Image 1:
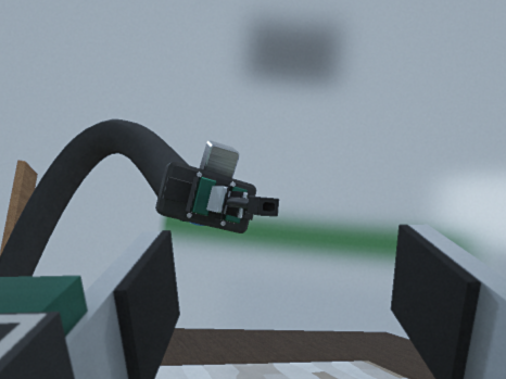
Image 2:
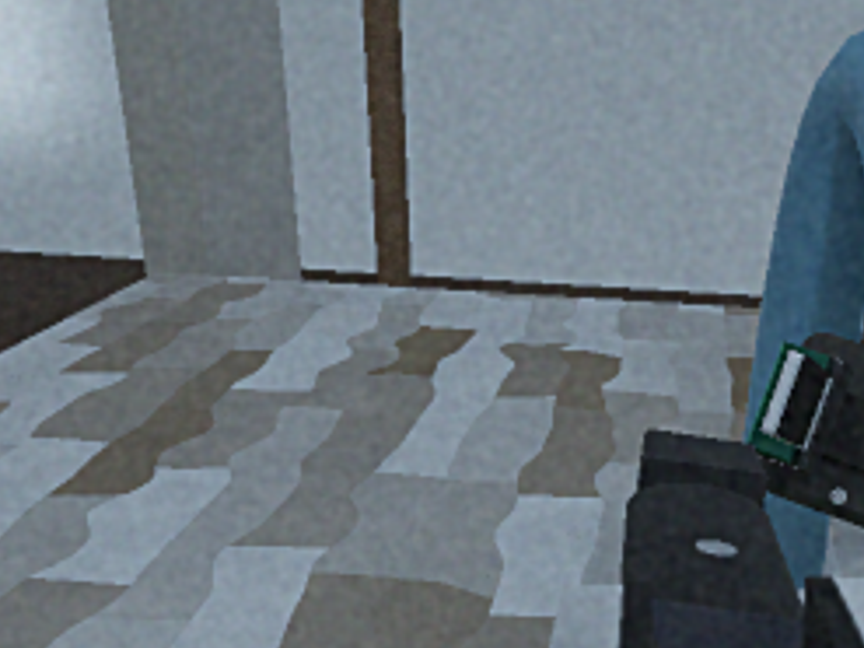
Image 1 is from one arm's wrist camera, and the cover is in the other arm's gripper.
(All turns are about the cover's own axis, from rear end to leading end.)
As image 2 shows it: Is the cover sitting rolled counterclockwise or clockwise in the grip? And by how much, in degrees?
Clockwise, 10°
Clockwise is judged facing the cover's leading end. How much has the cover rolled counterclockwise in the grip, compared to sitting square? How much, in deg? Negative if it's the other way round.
10
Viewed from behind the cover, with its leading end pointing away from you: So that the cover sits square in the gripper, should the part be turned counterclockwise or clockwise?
Counterclockwise
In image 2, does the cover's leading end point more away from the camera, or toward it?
Away
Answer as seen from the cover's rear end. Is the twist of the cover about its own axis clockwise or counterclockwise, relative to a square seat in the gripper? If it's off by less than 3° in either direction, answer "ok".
Clockwise
